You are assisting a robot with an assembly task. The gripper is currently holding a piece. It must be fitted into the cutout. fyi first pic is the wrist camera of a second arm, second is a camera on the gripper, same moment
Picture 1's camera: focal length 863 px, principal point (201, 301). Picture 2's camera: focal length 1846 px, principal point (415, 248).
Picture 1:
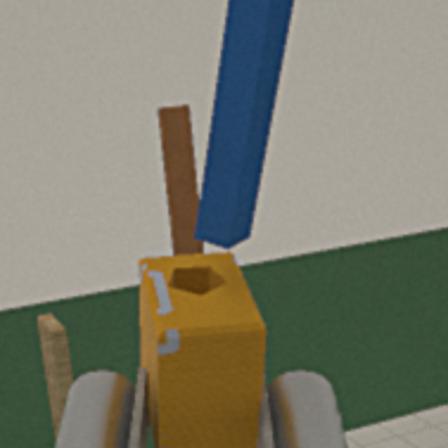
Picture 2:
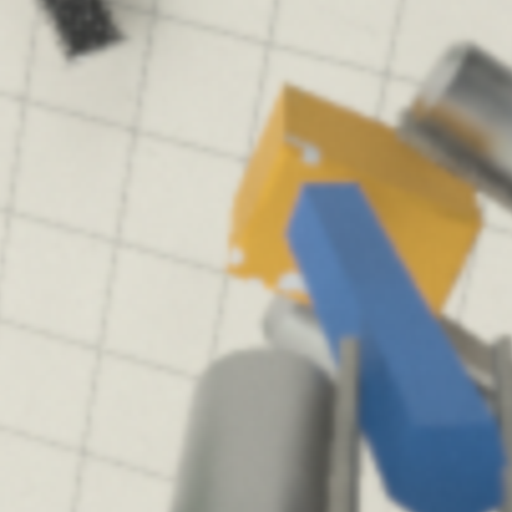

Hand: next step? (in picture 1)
Tilt the piece's back end 6 degrees to the left and 3 degrees further from the camera, pivoting on its tip. Roll it 3 degrees clockwise, as seen from its back end. Shift the piece 0.0041 m to the left and 0.0036 m nearer to the camera. Then slide it straight in.
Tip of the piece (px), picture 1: (220, 233)
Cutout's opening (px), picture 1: (196, 279)
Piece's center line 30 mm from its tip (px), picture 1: (246, 72)
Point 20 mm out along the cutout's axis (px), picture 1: (197, 177)
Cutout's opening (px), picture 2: (333, 241)
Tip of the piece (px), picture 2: (329, 219)
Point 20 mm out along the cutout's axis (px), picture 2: (336, 300)
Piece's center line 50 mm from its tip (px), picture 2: (398, 362)
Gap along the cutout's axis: 0.0076 m
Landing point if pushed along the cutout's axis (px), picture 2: (328, 199)
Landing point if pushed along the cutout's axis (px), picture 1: (218, 270)
